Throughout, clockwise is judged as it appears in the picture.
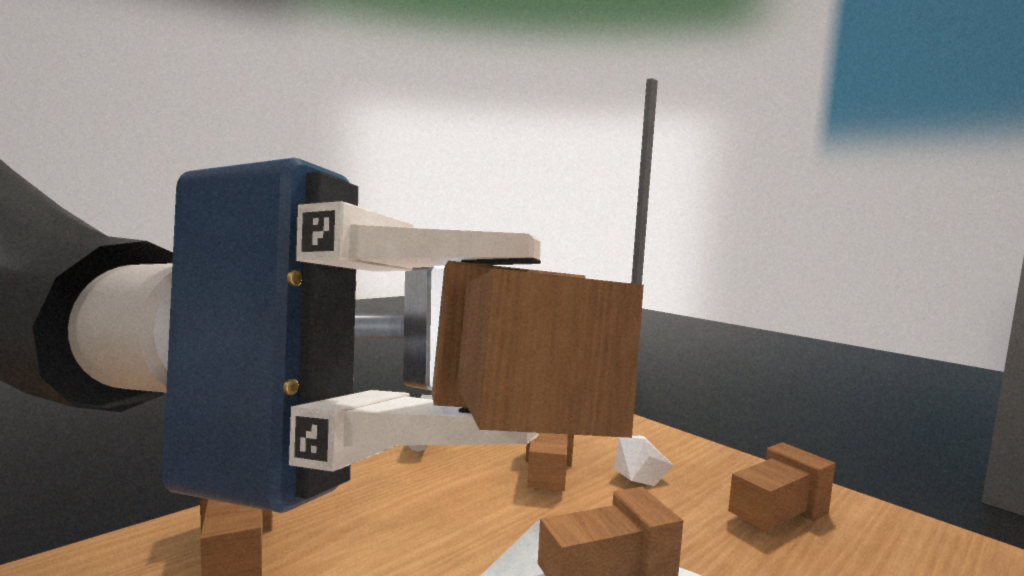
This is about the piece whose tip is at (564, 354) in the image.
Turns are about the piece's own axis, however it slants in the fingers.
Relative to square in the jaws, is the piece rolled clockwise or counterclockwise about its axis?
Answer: Clockwise

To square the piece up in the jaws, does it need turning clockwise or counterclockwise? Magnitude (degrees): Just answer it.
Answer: 4.5° counterclockwise
